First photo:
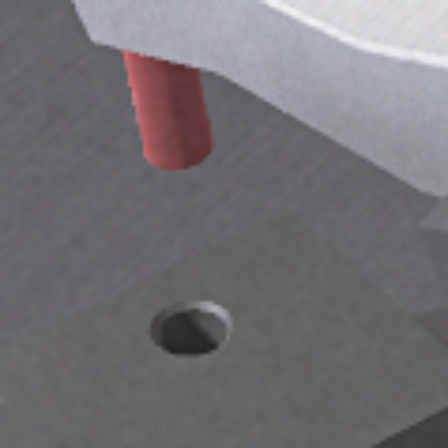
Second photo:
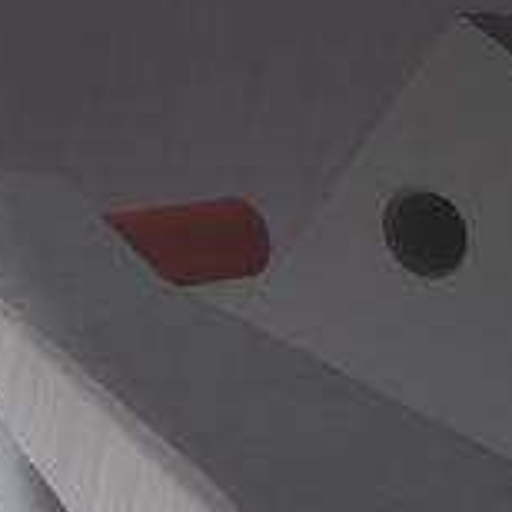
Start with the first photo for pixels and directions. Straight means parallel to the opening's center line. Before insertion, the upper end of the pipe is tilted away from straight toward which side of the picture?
Left
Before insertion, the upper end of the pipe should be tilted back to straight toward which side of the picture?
Right
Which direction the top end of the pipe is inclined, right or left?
It is inclined to the left.
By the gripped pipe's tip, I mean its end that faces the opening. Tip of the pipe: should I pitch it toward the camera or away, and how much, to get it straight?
Toward, 4°
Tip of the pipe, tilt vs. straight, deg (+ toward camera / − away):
-4°
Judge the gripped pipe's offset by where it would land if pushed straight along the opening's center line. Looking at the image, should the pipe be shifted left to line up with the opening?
Yes
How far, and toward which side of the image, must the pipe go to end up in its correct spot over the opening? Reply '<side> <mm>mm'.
left 1.2mm
